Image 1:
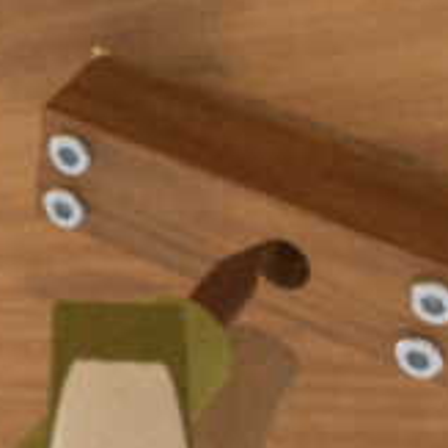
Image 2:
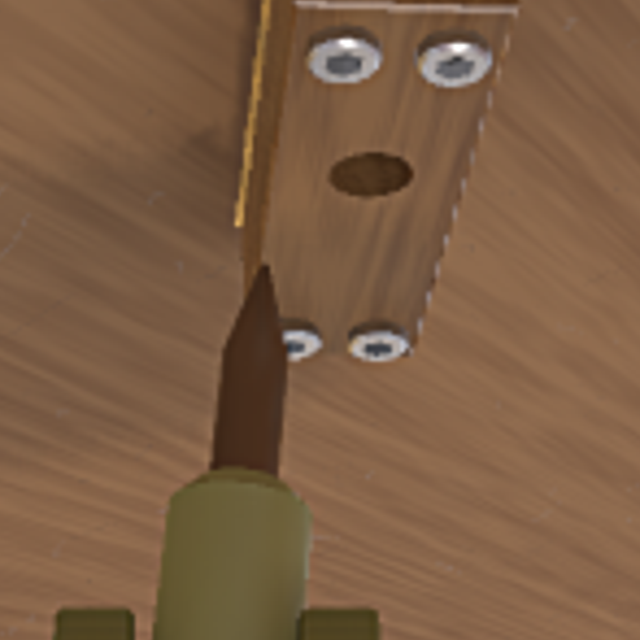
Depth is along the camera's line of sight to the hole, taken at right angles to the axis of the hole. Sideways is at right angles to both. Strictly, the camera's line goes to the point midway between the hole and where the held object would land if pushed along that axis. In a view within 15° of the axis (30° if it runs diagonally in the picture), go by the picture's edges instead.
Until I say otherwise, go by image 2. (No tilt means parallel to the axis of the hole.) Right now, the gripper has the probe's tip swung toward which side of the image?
Right

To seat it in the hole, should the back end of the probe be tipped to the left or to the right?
right

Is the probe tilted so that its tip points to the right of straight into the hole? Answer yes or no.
yes

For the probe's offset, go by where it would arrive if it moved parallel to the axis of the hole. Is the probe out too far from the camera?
No

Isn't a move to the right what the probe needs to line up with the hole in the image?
Yes
